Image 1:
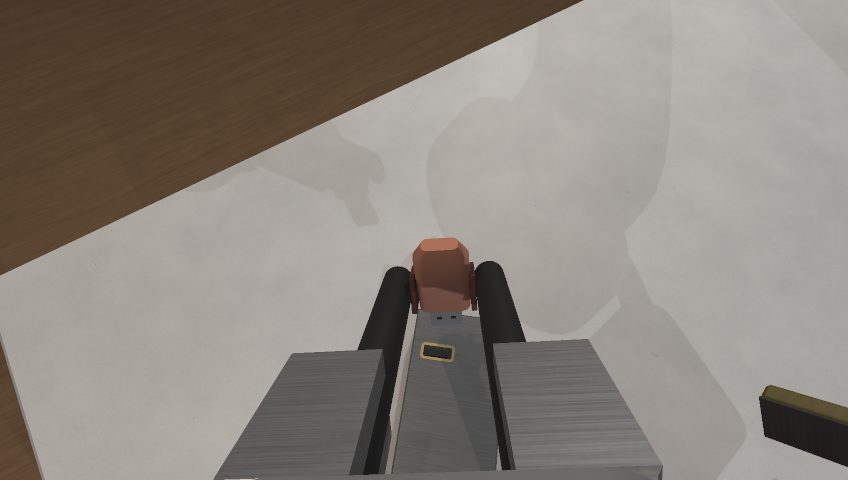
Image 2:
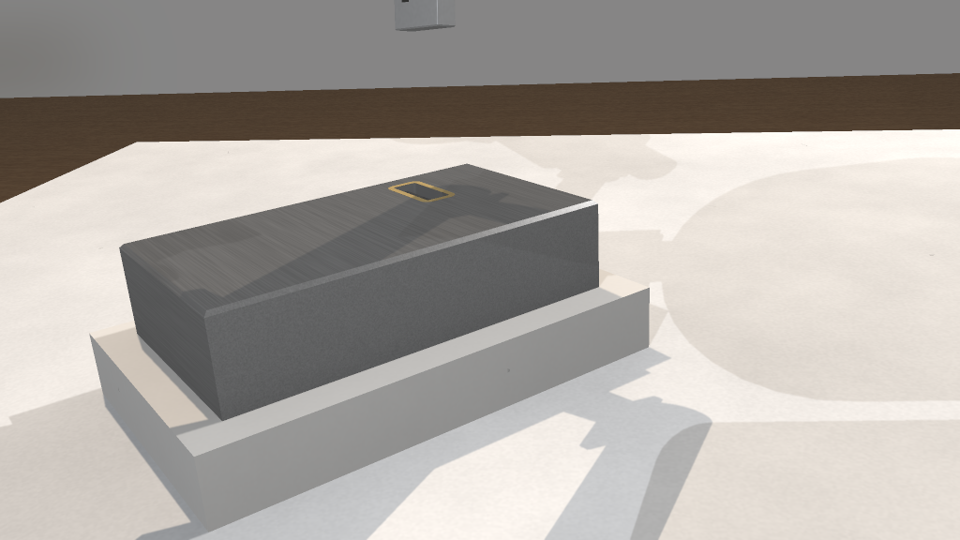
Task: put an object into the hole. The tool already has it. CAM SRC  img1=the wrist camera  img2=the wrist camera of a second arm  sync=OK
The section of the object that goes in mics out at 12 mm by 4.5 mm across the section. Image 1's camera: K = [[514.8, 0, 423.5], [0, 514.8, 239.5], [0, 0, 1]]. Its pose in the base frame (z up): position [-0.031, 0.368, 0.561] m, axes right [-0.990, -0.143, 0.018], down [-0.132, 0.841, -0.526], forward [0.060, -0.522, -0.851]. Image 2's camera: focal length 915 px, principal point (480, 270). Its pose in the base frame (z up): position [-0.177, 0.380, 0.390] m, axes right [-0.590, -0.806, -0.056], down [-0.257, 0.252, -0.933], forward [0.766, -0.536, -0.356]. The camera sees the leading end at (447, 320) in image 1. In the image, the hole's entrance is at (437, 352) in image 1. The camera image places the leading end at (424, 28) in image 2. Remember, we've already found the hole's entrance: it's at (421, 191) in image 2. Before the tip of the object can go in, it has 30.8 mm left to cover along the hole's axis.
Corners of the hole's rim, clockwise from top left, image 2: (393, 188), (414, 182), (450, 194), (427, 200)
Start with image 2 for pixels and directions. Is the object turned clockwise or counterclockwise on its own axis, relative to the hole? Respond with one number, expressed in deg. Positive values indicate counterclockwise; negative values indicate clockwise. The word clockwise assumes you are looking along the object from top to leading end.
9
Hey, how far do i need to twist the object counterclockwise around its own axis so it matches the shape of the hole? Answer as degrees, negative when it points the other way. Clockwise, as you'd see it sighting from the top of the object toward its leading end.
-9
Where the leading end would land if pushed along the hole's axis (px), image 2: (437, 191)
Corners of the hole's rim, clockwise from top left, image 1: (424, 344), (452, 348), (451, 359), (422, 355)
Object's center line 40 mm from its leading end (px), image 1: (440, 256)
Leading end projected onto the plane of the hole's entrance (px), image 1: (443, 347)
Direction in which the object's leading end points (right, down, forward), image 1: [0.09, 0.65, 0.75]
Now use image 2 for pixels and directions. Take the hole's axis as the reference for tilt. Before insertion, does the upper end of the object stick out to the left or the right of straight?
right
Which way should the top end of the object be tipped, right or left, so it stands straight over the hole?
It should be tipped left.
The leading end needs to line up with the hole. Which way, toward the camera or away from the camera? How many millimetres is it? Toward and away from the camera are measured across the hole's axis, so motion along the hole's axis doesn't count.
Away, 0.6 mm
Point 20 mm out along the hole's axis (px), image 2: (412, 88)
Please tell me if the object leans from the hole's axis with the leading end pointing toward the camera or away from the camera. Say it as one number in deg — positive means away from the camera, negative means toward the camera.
-11
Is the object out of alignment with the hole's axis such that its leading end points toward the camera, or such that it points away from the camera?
Toward
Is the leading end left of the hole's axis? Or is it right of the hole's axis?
Right
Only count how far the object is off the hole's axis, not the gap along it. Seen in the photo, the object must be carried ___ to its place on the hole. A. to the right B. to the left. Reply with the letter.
B
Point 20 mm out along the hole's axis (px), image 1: (439, 335)
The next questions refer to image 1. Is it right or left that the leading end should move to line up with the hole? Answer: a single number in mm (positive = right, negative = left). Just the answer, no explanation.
-2.2
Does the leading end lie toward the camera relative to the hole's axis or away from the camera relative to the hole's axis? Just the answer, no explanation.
Away
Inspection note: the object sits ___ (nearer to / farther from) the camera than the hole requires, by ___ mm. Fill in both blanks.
Farther from, 2.3 mm
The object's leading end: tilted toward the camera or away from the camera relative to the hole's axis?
Toward
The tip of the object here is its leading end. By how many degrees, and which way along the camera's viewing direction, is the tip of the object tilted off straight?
8° toward the camera
